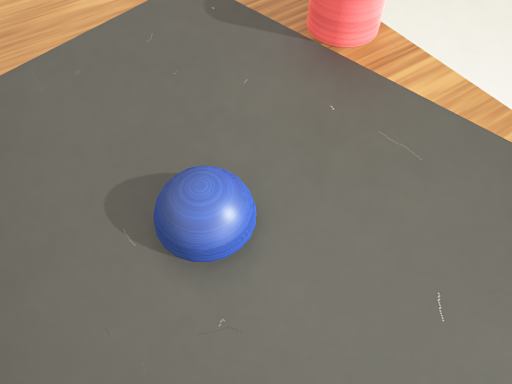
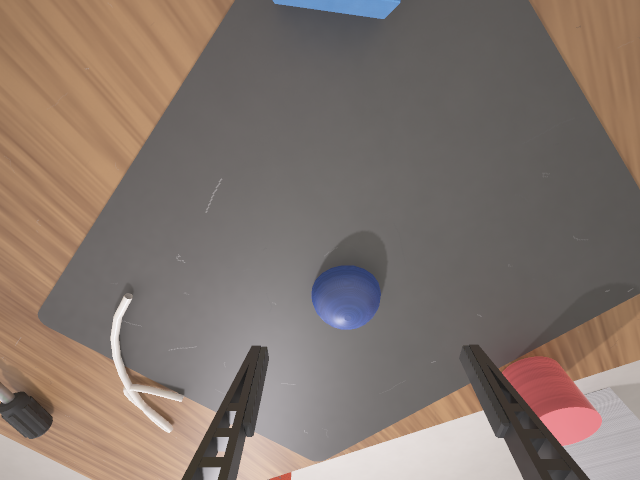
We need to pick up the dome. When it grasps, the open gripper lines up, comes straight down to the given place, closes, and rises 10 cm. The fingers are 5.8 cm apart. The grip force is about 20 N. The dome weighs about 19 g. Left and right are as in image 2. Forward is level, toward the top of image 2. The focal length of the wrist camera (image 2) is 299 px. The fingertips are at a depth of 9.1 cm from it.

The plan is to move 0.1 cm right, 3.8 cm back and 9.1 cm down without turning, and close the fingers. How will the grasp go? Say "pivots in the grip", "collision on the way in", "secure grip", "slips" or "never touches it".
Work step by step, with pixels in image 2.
Open fingertips: (299, 277) and (391, 276)
Their height above the table: 1.6 cm
Way in: clear.
Between the pads: nothing. They close 0.4 cm to the side of it.
Answer: never touches it
